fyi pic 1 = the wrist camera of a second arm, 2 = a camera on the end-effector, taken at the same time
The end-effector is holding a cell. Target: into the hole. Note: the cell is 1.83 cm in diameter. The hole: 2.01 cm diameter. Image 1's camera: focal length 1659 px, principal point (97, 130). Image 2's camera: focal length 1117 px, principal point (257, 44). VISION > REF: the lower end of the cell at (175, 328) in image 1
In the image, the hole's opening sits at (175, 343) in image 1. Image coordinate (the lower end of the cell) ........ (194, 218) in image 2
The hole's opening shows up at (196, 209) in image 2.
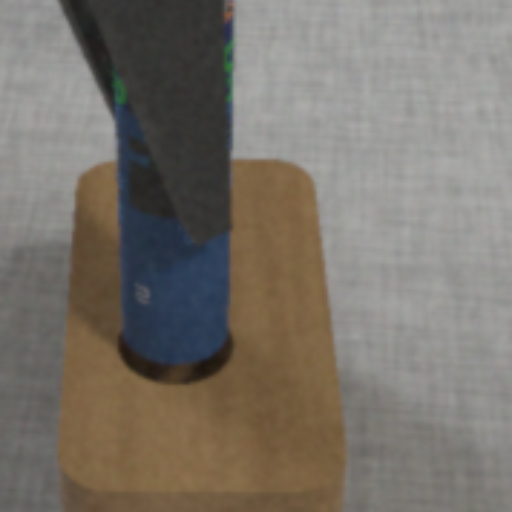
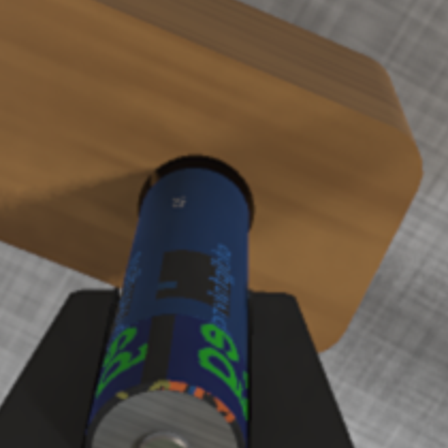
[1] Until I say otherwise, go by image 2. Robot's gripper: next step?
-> It's lined up and straight, so slide it straight in.
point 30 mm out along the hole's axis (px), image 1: (174, 206)
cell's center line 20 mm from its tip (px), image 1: (174, 237)
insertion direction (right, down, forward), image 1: [0.03, 0.81, 0.58]
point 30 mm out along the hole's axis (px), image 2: (184, 292)
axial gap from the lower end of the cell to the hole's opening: 3.6 mm
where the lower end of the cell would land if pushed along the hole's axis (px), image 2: (196, 209)
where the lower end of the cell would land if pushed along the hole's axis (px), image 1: (175, 343)
